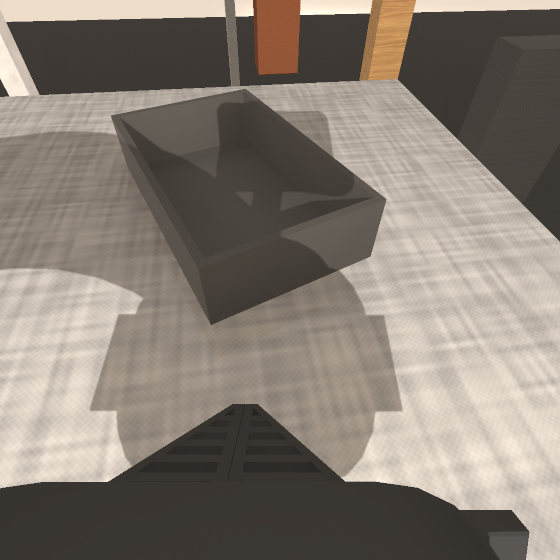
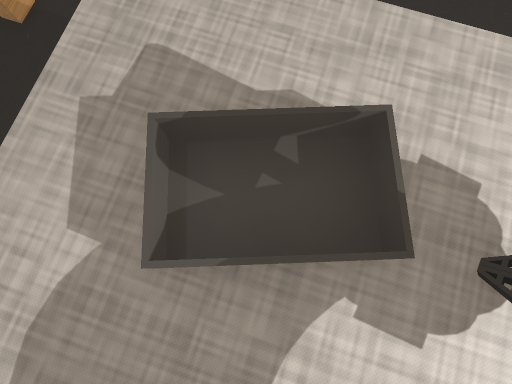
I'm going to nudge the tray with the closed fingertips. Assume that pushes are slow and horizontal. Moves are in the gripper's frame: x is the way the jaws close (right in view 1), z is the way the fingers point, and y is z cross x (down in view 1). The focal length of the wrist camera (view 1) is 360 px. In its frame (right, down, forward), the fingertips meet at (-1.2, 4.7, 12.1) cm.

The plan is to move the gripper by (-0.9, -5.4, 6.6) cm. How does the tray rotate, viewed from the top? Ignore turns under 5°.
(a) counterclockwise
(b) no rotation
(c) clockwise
b

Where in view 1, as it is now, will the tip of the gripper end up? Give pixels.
(236, 247)

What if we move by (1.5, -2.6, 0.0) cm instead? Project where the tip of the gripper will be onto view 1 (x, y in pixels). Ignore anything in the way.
(292, 345)
